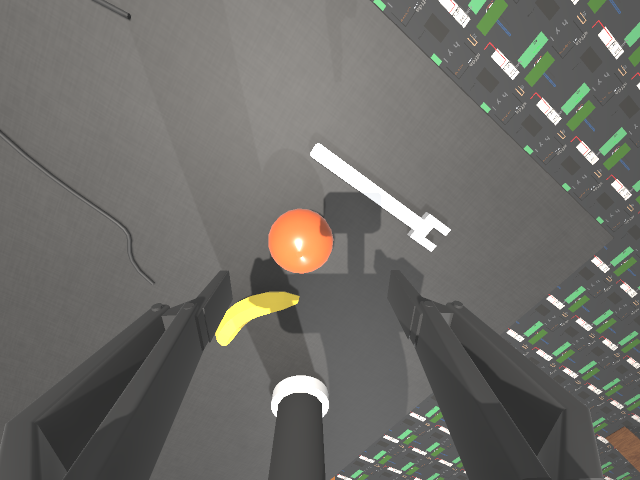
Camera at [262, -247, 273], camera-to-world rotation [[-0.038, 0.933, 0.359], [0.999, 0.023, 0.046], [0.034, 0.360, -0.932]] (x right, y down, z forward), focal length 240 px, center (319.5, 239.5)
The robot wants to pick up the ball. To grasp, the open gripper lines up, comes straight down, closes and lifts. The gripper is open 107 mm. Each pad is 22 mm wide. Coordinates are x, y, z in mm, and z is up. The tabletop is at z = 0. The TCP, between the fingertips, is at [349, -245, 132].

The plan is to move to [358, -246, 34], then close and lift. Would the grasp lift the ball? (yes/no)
yes

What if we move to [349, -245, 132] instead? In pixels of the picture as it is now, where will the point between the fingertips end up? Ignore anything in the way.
[311, 284]

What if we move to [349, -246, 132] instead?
[309, 284]

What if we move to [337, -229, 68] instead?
[328, 235]

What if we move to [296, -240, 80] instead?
[318, 192]

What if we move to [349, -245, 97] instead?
[310, 261]

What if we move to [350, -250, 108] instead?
[303, 268]

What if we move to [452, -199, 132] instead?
[362, 391]

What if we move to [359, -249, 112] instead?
[305, 281]
